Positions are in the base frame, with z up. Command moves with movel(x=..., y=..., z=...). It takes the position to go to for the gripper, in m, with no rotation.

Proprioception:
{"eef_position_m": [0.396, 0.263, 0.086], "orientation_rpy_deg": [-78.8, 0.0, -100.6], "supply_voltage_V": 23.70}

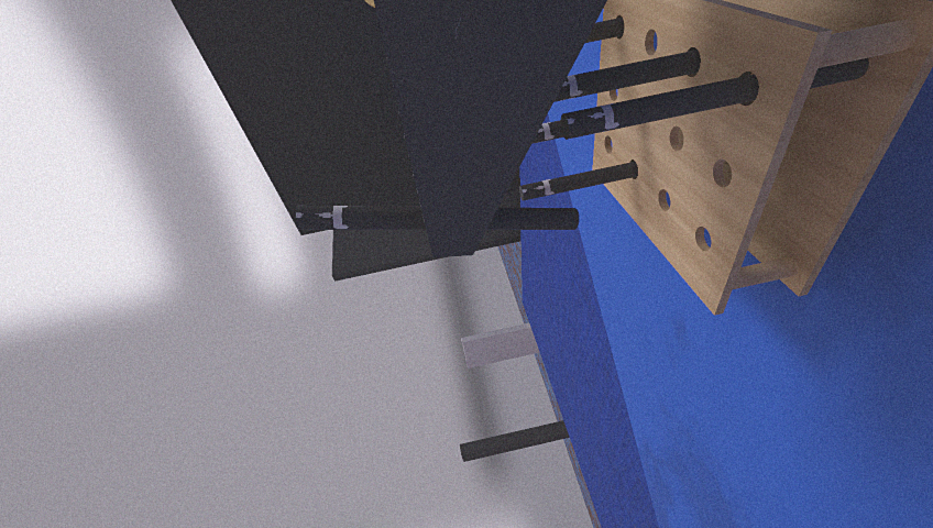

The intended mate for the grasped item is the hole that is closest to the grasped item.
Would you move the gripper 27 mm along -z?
movel(x=0.396, y=0.263, z=0.059)
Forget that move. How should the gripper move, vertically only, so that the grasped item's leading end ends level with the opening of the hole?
movel(x=0.396, y=0.263, z=0.053)
